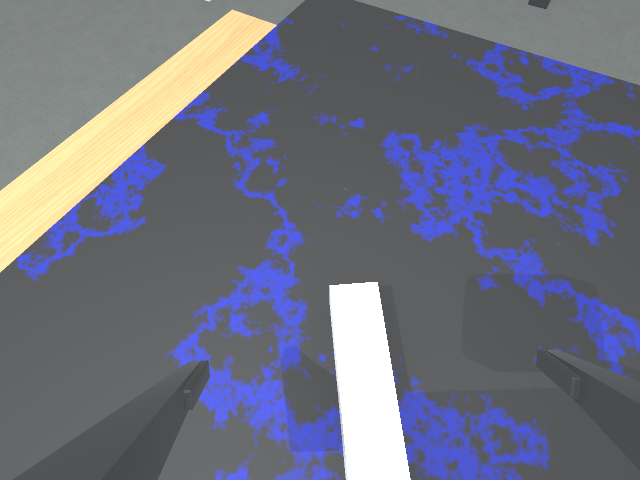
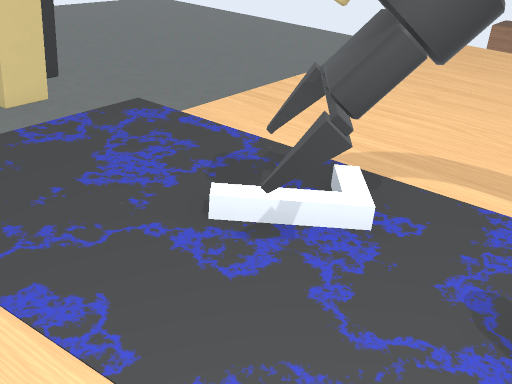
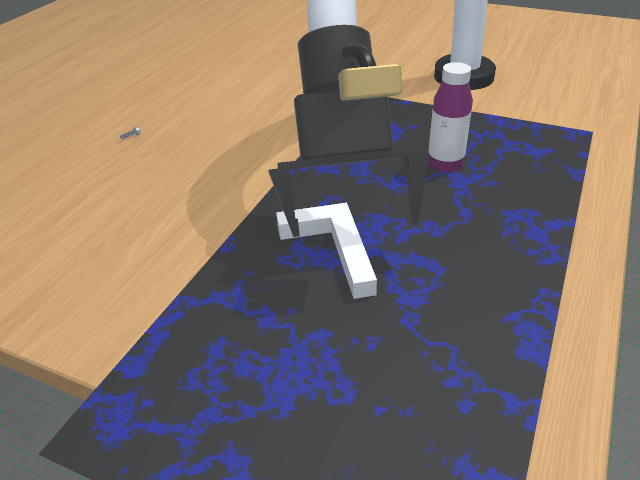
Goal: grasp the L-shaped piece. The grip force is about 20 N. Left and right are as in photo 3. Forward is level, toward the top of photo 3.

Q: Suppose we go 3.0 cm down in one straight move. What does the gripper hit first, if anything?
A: Nothing
